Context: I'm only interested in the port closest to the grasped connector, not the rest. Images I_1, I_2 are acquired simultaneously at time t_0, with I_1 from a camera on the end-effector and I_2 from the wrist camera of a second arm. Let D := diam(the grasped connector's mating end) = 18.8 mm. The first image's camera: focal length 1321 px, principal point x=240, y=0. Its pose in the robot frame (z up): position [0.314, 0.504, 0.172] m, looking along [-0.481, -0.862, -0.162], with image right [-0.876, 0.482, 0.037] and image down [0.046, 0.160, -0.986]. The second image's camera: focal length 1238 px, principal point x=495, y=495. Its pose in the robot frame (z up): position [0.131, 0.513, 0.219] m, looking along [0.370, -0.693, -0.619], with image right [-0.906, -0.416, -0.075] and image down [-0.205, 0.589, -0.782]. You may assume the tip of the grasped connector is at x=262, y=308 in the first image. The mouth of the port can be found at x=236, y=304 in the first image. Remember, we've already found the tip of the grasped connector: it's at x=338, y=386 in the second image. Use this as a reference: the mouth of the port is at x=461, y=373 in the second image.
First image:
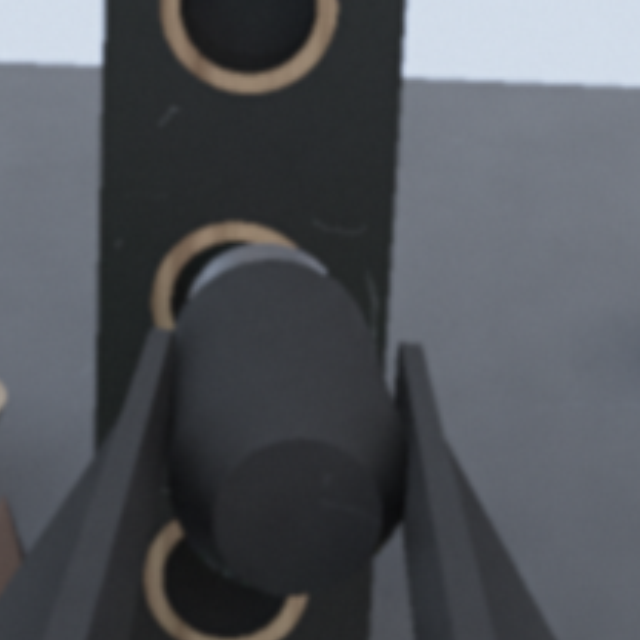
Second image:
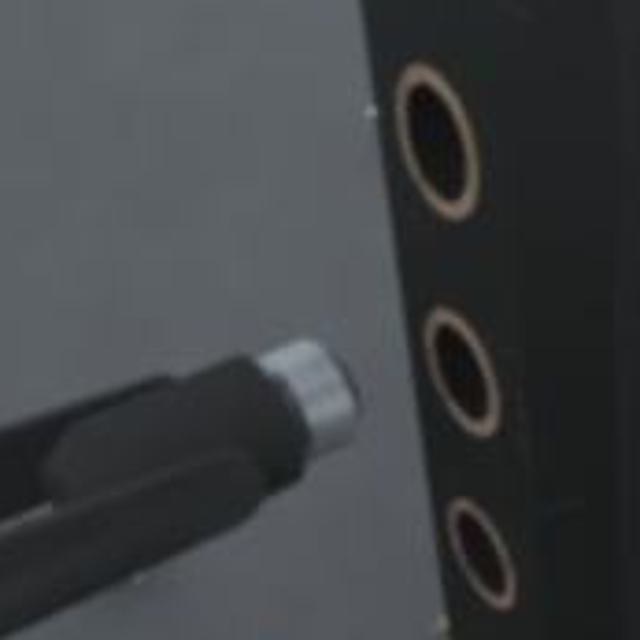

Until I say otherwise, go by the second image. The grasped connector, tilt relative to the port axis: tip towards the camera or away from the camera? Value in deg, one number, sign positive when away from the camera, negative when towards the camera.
5
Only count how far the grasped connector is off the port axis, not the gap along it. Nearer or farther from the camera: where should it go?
farther
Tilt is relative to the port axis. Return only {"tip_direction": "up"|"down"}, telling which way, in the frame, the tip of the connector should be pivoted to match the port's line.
{"tip_direction": "down"}
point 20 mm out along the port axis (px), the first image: x=228, y=364
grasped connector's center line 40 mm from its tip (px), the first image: x=289, y=469
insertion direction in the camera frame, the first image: [0.05, -0.16, 0.99]
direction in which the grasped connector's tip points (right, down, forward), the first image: [-0.05, -0.15, 0.99]
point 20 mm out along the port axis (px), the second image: x=365, y=413
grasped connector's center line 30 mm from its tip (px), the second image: x=177, y=461
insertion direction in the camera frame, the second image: [0.83, -0.39, 0.39]
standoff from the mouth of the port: 25.7 mm
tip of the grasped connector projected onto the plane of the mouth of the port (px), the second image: x=468, y=334
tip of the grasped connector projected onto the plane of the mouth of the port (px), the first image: x=268, y=238
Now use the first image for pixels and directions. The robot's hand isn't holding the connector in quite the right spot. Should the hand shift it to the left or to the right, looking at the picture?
It should shift it to the left.
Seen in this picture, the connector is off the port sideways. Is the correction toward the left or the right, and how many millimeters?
Toward the left, 3.4 mm
